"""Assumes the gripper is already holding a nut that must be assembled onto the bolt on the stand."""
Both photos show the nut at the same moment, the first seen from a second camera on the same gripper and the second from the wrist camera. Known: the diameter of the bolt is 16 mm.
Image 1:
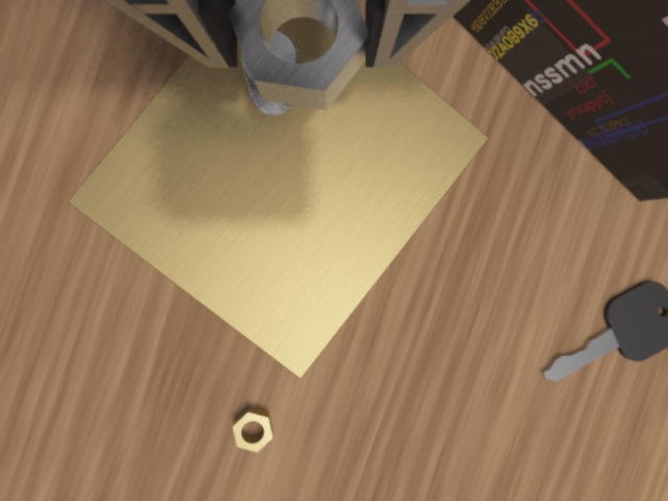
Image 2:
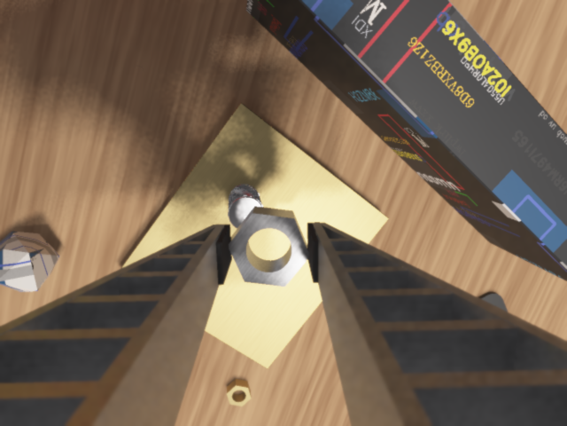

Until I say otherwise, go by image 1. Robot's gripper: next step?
Tilt the nut's tail end 6° to the right, pivoting on its leading end. Move the nut 8.4 mm to the left and 6.1 mm away from the viewer. Then push it straight on.
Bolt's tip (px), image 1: (269, 56)
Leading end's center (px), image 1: (303, 51)
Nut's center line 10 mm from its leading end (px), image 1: (300, 32)
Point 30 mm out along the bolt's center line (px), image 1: (264, 1)
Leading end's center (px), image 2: (269, 240)
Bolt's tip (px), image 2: (246, 214)
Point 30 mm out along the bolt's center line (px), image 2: (248, 233)
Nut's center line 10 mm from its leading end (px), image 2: (269, 247)
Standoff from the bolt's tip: 19.5 mm
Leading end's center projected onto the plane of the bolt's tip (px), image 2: (266, 226)
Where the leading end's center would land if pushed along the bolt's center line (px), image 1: (300, 79)

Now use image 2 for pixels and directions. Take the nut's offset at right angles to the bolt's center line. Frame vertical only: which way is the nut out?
Toward the bottom

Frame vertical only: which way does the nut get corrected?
Toward the top

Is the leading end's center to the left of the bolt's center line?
No
